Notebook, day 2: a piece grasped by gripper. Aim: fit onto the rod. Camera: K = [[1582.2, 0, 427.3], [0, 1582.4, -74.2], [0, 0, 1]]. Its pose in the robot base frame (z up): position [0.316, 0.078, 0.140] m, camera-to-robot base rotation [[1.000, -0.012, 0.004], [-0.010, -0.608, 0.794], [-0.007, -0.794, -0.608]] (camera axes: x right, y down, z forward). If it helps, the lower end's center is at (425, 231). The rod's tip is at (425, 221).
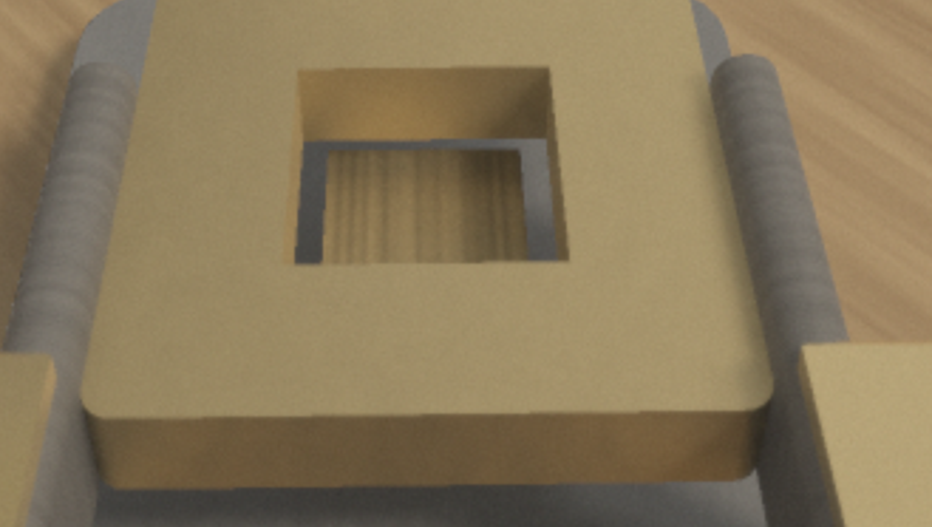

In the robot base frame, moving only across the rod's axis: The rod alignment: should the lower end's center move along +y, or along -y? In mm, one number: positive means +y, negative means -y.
+4.0

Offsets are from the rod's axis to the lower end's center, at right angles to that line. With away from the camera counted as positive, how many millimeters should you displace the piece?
4.0 mm

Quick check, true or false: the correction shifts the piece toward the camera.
False

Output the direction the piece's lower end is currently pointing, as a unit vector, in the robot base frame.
[0.00, 0.00, -1.00]

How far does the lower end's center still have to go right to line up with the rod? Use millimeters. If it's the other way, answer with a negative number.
0.0

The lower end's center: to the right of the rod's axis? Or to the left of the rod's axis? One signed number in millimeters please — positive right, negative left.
0.0

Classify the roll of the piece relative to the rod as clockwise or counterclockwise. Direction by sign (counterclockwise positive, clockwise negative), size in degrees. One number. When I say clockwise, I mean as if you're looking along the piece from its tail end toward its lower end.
0

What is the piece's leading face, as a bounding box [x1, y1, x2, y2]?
[92, 37, 764, 492]

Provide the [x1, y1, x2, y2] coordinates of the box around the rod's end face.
[319, 148, 532, 303]

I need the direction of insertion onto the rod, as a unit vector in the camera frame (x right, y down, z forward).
[0.01, 0.79, 0.61]

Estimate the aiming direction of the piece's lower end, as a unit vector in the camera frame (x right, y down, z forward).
[0.01, 0.79, 0.61]

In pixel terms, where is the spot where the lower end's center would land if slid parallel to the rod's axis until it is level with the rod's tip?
(425, 255)

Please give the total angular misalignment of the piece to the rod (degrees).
0
